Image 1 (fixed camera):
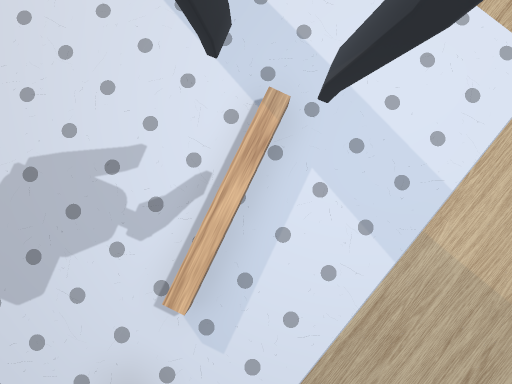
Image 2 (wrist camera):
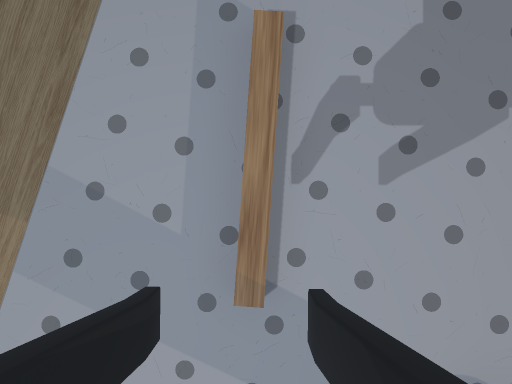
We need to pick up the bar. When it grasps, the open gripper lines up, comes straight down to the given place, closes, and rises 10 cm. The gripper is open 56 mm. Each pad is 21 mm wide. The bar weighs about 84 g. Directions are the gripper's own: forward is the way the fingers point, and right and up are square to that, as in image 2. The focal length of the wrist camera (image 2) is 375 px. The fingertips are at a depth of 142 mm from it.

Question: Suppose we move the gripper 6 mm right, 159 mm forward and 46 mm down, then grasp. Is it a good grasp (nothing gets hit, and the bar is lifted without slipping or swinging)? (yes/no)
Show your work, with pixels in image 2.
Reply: Open fingertips: (218, 307) and (288, 308)
Their height above the table: 8 mm
Way in: clear.
The fingers overlap it by 20 mm from their tips.
Width at the pads: 22 mm
Once gripped, the pads press on it head-on.
Weight: about 84 g
Center of mass: (258, 160), 111 mm horizontally from the middle of where it's gripped
The pads can hold that.
Answer: yes
